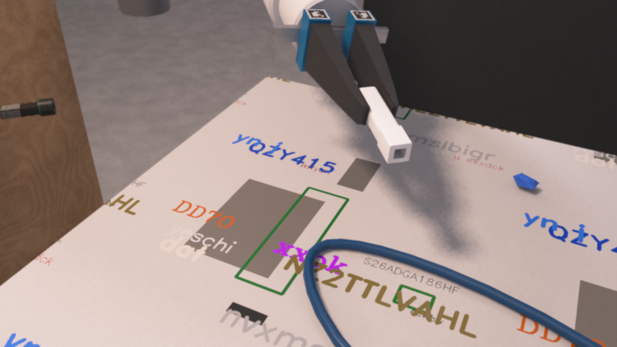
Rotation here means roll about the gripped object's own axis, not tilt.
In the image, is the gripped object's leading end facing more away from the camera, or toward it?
toward
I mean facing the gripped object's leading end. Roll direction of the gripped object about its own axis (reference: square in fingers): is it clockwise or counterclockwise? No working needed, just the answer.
counterclockwise
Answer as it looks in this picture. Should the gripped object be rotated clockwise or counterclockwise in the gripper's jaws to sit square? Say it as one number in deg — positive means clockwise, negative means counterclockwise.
6
